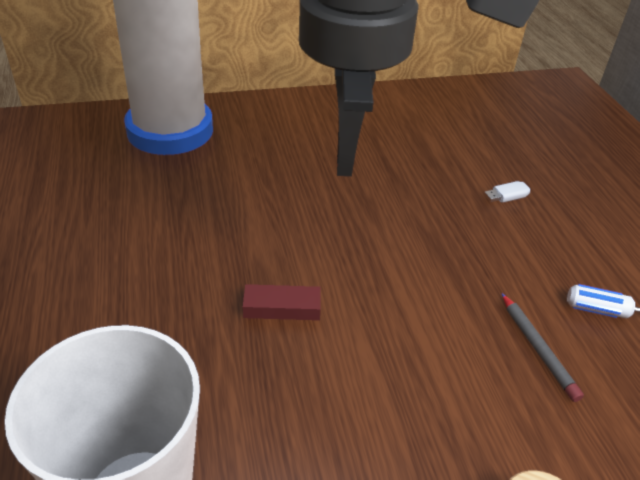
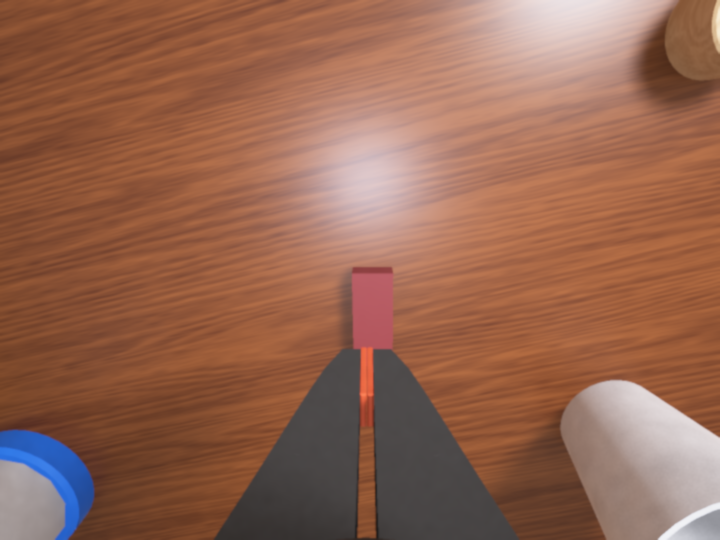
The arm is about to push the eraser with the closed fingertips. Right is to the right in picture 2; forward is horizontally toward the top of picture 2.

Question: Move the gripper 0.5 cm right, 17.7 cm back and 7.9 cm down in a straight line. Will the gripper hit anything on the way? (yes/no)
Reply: no
